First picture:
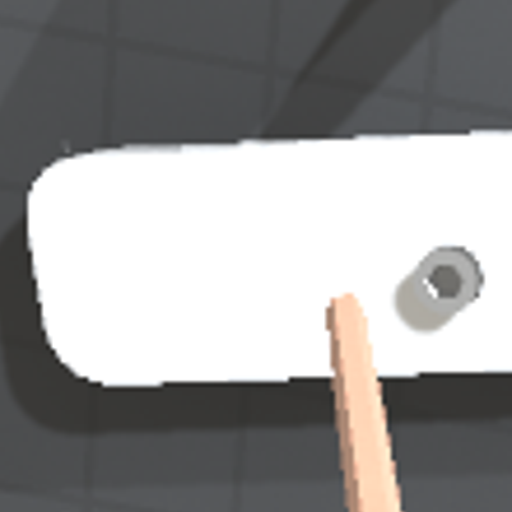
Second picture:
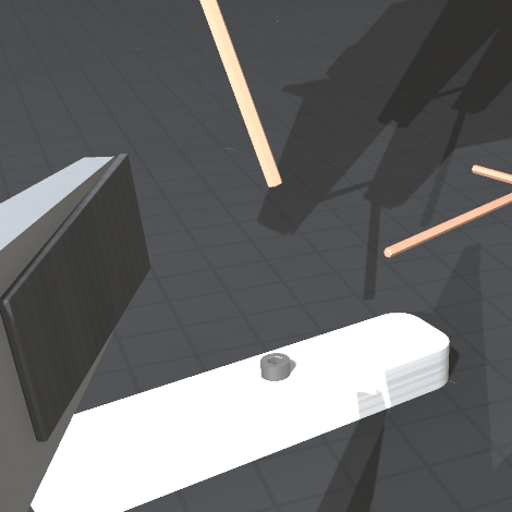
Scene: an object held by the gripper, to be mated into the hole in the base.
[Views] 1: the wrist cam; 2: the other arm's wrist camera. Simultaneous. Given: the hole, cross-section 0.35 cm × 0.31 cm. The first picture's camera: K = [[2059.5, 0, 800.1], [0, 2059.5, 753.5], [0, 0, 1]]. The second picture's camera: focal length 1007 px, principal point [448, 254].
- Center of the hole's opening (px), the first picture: [445, 281]
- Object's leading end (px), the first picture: [345, 310]
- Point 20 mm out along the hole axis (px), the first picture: [405, 312]
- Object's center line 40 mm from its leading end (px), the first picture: [371, 490]
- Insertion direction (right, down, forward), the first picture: [0.02, -0.36, 0.93]
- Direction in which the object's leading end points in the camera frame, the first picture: [-0.23, -0.47, 0.85]
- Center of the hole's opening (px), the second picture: [275, 360]
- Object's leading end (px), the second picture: [275, 184]
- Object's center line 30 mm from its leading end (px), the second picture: [224, 43]
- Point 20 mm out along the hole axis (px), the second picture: [271, 279]
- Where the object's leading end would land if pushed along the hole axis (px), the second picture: [283, 367]
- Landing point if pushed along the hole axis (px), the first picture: [442, 244]
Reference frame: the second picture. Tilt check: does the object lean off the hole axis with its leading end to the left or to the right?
Right
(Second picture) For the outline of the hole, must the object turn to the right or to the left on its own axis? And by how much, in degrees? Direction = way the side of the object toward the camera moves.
Can't tell exactly from this view: somewhere between 25° left and 7° right. A closer look or another angle would help.
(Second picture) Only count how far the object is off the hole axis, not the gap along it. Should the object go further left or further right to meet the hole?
left
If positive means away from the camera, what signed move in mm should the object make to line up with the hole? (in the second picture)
+3.3 mm
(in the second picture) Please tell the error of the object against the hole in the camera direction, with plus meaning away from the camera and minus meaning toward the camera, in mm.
-3.3 mm
